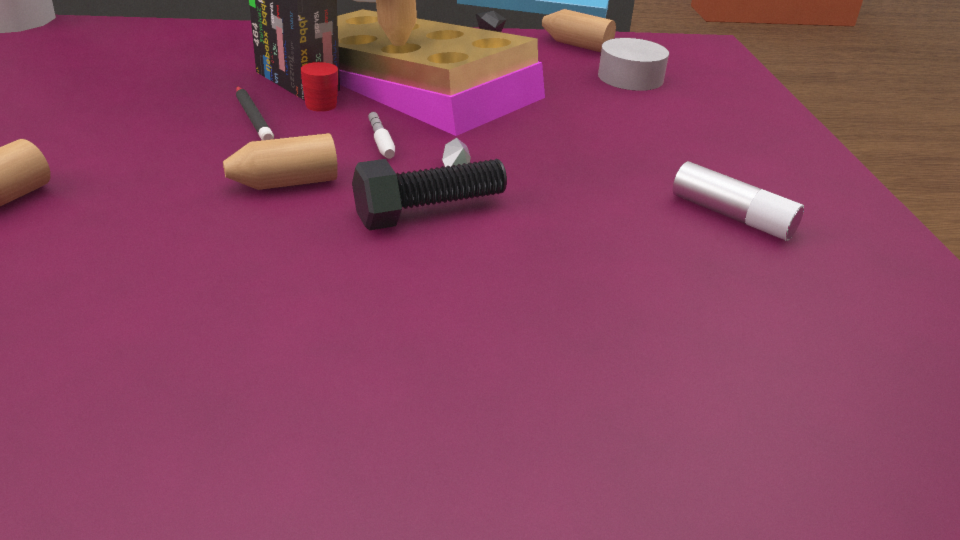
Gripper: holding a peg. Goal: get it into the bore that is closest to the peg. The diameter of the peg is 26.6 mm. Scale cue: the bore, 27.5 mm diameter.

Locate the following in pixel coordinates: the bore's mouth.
(401, 48)
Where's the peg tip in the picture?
(399, 44)
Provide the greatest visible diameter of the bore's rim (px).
40
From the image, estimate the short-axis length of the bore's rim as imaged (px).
10
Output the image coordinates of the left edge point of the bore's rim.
(381, 49)
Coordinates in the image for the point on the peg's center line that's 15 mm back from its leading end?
(397, 22)
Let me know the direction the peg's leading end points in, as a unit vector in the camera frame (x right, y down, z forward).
[0.03, 0.87, 0.48]
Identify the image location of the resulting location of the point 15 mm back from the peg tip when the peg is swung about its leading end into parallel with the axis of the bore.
(397, 22)
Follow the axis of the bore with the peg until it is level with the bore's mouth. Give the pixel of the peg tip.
(399, 46)
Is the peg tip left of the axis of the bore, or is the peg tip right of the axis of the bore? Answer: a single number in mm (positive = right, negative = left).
-1
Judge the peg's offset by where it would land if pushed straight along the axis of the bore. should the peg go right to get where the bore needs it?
yes
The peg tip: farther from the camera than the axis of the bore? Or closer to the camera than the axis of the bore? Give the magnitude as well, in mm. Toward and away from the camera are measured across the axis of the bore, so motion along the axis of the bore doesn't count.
Hard to tell from this view: somewhere between 3 mm farther and 15 mm farther. I'd look again from closer, or from another side.
